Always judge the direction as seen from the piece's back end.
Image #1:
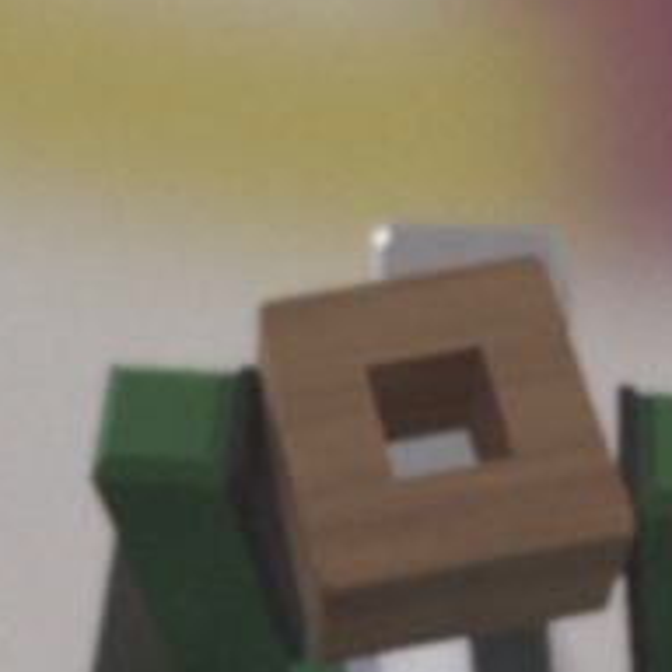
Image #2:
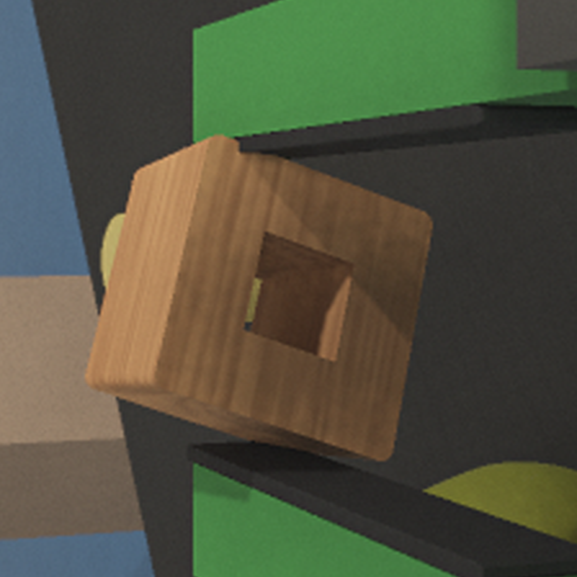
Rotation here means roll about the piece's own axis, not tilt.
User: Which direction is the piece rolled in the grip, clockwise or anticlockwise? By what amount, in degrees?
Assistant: 19° clockwise
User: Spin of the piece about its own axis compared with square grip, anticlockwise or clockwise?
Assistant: Clockwise
